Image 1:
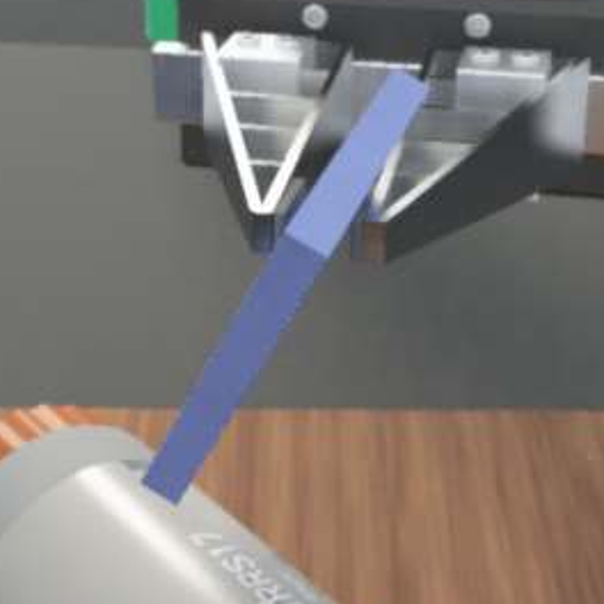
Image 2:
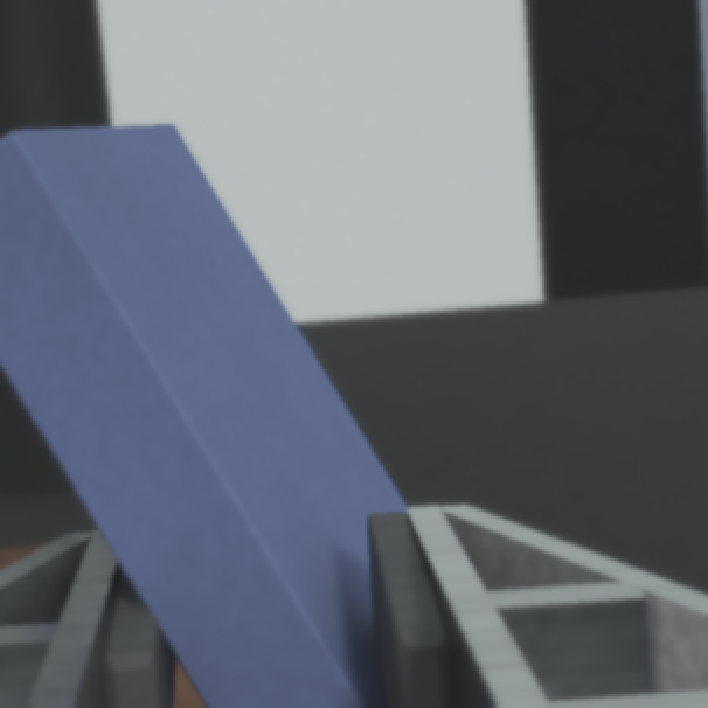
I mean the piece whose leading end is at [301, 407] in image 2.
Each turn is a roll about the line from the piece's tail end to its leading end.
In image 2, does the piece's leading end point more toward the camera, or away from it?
Away
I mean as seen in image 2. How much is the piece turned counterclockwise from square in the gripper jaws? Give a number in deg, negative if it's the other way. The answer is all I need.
27
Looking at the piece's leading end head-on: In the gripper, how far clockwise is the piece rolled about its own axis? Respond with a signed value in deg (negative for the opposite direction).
27
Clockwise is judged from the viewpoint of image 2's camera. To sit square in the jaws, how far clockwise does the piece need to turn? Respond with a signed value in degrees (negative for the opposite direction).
27
